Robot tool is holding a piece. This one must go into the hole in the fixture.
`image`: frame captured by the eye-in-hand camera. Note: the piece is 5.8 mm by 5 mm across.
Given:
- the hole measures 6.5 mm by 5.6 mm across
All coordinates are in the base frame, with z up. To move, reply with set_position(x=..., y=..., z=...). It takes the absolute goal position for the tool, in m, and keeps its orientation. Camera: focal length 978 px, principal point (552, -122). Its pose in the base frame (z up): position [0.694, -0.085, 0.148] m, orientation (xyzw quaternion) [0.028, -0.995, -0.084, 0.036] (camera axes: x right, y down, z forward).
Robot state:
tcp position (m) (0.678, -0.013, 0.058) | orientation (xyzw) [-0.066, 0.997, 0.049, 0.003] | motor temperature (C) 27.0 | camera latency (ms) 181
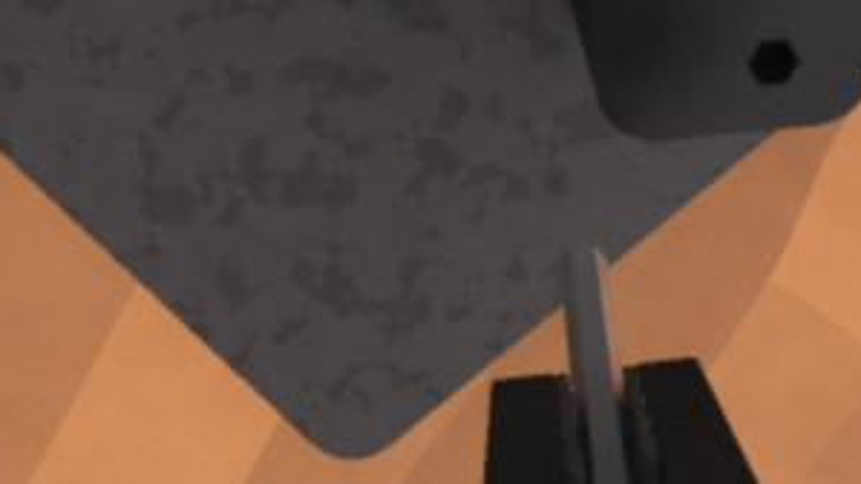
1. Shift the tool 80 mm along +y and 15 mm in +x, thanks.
set_position(x=0.693, y=0.067, z=0.058)

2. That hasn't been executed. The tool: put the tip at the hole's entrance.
set_position(x=0.656, y=-0.038, z=0.055)
